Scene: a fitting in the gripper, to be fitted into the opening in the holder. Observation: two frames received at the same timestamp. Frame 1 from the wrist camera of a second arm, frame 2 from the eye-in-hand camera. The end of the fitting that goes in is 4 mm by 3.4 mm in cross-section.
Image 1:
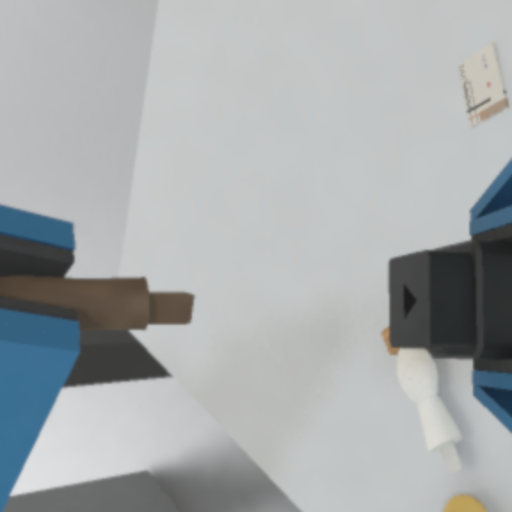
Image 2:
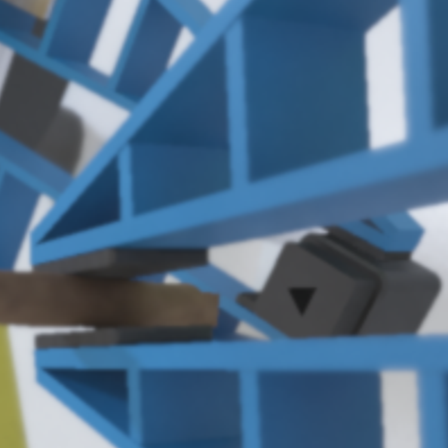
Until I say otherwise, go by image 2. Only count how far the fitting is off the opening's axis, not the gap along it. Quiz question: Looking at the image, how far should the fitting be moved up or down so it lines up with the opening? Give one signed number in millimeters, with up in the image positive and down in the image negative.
+1 mm

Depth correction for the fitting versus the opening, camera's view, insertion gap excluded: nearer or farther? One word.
farther

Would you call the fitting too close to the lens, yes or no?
Yes

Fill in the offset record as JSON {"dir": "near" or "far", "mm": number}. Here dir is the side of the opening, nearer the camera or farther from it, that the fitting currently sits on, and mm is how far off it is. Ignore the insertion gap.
{"dir": "near", "mm": 3}

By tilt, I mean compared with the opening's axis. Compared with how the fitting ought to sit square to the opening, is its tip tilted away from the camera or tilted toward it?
Toward it

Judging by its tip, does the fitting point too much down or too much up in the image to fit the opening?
down

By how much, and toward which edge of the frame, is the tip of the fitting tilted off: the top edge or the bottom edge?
3° toward the bottom edge

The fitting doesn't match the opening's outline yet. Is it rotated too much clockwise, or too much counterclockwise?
It's rotated too much counterclockwise.

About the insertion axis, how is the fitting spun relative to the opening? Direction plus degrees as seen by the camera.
CCW 23°

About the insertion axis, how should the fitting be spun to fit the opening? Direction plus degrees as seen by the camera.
CW 23°
